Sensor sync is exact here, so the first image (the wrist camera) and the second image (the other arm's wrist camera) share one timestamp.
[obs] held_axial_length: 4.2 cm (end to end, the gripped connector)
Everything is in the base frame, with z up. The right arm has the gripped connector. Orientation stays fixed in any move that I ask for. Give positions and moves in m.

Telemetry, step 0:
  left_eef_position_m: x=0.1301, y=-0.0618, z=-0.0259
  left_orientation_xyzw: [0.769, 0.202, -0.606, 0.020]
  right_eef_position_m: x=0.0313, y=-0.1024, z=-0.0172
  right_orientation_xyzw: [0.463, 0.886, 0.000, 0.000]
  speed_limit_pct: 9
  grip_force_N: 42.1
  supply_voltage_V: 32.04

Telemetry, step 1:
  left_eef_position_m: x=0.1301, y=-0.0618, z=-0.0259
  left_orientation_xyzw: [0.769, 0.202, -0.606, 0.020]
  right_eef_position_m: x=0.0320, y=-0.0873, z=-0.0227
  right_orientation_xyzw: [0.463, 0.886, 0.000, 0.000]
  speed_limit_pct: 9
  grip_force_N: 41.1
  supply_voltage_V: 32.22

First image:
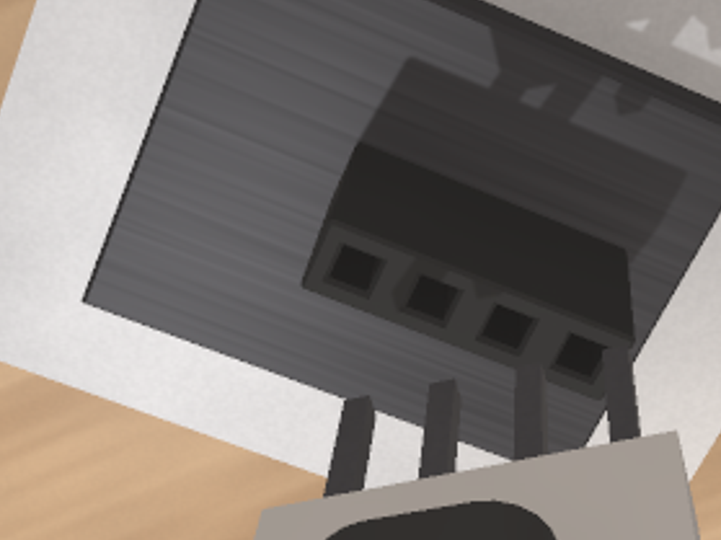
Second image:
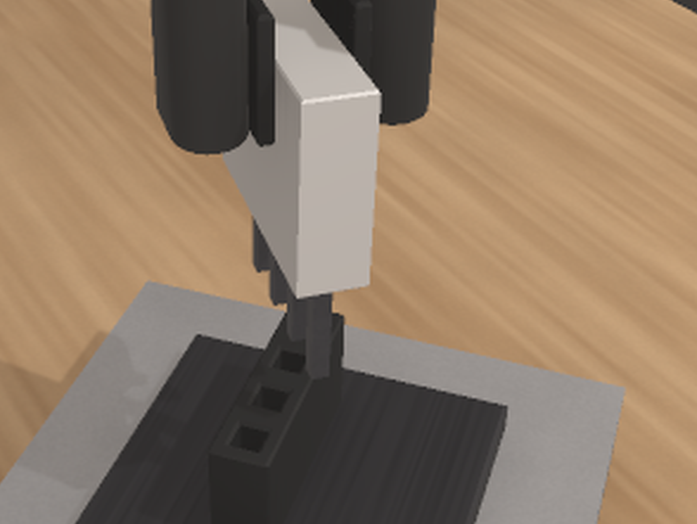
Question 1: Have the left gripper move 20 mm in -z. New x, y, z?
x=0.1301, y=-0.0618, z=-0.0459

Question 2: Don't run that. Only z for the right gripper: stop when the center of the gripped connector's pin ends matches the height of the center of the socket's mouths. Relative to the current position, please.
x=0.0000, y=0.0000, z=-0.0087

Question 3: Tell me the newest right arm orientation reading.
[0.463, 0.886, 0.000, 0.000]
